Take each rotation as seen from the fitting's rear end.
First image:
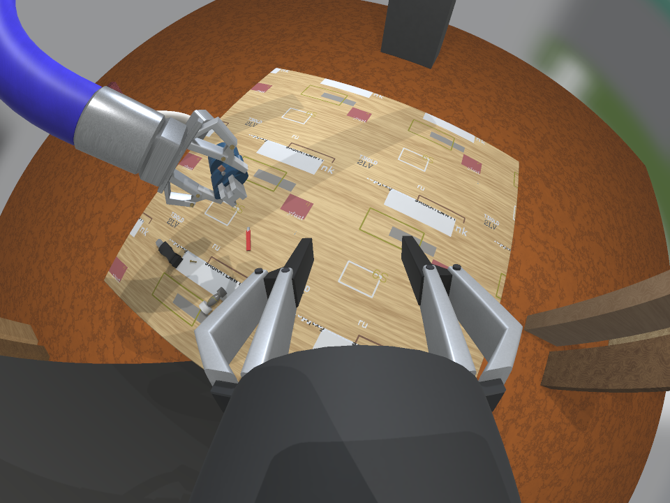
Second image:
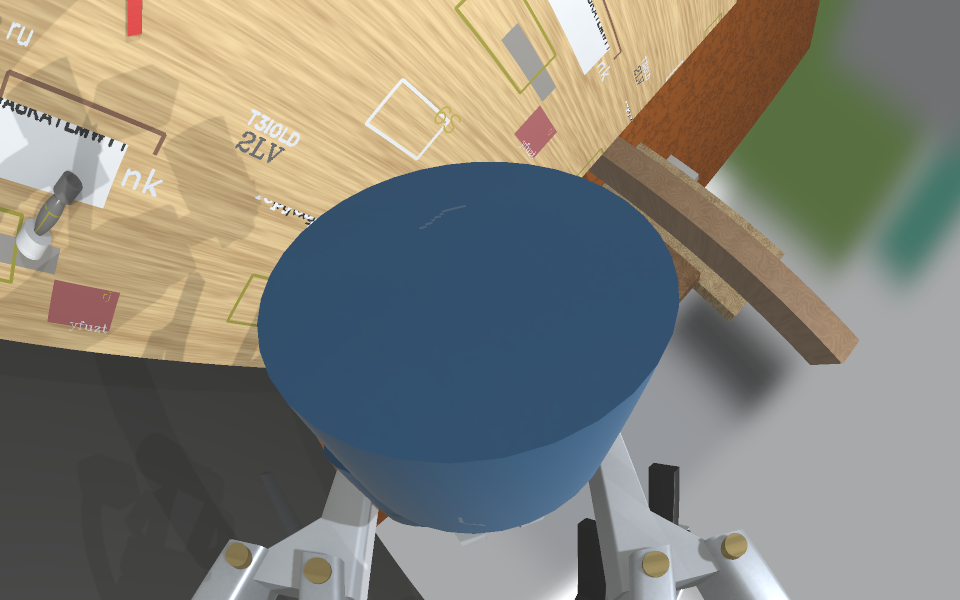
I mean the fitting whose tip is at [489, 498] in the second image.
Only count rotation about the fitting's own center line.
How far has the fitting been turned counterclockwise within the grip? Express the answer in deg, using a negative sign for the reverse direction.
19
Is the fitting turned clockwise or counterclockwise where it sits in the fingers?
Counterclockwise
